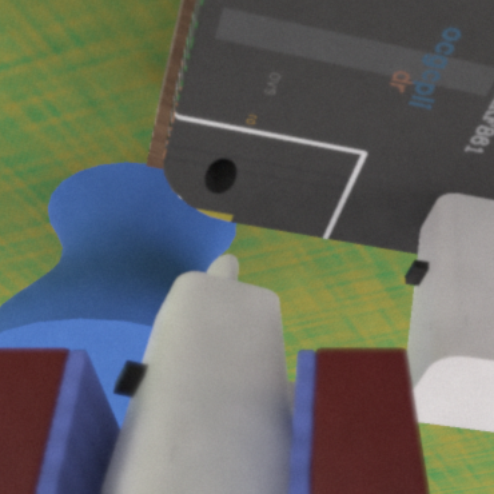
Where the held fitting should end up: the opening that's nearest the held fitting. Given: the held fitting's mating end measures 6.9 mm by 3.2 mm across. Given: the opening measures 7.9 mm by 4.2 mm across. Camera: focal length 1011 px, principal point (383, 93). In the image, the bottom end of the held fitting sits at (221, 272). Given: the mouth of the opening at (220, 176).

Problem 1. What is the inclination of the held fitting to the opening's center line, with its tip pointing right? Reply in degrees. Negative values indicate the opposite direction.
0
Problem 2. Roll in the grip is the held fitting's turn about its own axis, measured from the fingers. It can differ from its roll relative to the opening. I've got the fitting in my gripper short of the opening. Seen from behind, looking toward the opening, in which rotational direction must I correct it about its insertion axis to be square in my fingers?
Counter-clockwise
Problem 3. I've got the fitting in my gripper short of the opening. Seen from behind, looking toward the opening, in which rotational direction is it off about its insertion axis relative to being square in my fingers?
Clockwise
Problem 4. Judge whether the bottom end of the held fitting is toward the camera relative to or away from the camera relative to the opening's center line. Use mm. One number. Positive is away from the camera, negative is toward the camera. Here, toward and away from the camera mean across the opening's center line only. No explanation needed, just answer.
-13
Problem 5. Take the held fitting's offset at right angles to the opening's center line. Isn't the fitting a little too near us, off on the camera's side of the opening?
Yes
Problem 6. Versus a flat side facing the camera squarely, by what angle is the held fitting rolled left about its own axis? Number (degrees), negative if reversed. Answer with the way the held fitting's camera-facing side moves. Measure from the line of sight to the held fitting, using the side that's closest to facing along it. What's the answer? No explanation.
-15
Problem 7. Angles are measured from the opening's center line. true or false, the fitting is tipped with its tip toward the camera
false
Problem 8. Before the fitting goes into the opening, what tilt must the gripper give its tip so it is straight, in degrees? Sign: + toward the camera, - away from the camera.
+5°
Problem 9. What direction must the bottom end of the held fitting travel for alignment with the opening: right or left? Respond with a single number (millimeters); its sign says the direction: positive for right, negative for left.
-1
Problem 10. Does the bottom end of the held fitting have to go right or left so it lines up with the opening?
left
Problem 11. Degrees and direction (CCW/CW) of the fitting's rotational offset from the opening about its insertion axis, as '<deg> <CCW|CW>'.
8 CW
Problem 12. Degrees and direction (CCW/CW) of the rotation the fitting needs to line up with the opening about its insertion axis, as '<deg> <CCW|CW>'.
8 CCW
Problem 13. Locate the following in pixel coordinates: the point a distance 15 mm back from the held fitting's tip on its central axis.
(208, 391)
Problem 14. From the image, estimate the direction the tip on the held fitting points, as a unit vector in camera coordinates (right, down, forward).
[-0.03, -0.66, 0.75]
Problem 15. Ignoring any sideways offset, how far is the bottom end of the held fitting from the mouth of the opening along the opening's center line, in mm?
24 mm
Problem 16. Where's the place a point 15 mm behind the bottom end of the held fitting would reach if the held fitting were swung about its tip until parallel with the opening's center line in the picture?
(207, 397)
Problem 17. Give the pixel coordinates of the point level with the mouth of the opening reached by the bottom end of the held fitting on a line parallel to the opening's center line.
(239, 115)
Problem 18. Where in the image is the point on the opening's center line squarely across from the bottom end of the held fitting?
(201, 329)
